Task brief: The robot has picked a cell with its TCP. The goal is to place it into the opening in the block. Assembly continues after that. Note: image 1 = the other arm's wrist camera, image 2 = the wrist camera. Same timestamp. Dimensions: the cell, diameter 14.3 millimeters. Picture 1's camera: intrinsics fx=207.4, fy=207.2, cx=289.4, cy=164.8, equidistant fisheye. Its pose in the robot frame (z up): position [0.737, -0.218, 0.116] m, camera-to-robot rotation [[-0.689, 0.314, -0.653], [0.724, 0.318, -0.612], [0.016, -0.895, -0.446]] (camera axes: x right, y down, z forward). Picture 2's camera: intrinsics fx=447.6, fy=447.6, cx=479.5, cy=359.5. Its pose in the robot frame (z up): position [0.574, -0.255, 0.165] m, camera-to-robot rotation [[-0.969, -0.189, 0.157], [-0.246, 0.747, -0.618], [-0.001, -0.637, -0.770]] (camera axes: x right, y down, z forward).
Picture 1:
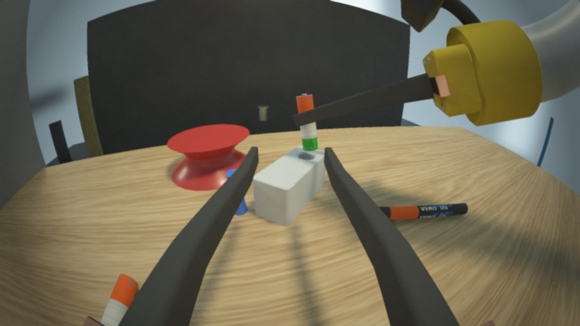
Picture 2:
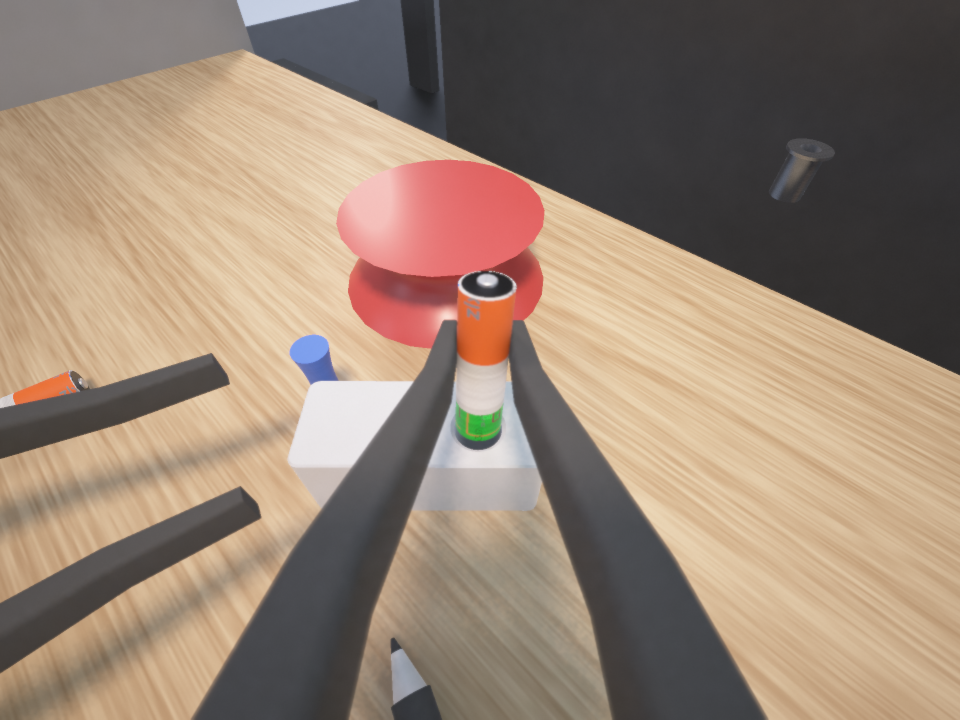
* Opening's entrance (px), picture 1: [306, 155]
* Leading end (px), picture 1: [310, 149]
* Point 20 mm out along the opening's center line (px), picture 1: [307, 135]
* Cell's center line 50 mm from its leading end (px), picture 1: [304, 95]
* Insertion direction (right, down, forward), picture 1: [-0.02, 0.89, 0.45]
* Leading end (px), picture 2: [478, 424]
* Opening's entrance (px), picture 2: [478, 426]
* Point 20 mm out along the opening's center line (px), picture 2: [477, 391]
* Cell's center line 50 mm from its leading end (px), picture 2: [487, 283]
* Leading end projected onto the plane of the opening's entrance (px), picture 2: [478, 436]
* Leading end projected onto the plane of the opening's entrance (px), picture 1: [310, 156]
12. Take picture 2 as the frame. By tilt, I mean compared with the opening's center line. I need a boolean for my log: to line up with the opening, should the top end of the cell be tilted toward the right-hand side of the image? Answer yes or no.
no
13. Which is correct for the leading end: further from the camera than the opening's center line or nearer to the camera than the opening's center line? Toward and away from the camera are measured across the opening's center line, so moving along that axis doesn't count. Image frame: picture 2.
Nearer
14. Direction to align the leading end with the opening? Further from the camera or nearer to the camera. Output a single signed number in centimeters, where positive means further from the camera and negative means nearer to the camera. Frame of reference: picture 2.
0.37
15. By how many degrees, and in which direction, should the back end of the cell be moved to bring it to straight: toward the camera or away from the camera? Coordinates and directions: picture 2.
11°, toward the camera
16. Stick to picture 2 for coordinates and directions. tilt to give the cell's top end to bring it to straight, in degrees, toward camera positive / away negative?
+11°
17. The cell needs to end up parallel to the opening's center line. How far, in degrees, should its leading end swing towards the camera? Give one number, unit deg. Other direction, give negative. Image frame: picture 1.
-7
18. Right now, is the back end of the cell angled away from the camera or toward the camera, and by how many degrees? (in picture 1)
Away from the camera, 7 degrees
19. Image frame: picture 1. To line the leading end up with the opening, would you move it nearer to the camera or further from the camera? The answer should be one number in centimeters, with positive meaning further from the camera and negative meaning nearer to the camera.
0.14
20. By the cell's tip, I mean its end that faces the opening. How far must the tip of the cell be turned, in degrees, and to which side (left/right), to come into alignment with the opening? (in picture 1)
9 degrees, left
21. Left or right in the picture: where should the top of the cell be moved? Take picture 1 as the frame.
Right
